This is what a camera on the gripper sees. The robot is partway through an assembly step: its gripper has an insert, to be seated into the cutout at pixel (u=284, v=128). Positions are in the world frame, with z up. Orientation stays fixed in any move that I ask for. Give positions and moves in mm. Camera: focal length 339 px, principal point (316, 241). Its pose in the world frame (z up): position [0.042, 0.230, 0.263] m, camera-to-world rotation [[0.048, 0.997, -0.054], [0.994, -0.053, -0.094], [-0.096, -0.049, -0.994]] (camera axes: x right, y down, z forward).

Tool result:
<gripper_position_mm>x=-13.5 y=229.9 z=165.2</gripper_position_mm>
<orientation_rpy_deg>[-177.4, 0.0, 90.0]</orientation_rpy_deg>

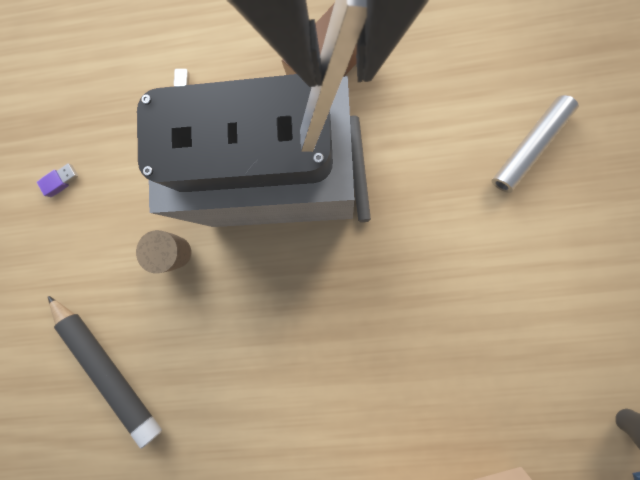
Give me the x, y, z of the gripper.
x=-13.5 y=229.9 z=165.2

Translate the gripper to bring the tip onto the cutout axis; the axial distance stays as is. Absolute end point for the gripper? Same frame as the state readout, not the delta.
x=-23.6 y=218.9 z=165.2

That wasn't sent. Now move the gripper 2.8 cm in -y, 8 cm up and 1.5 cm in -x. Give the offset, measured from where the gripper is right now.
x=-15.0 y=-28.0 z=80.0
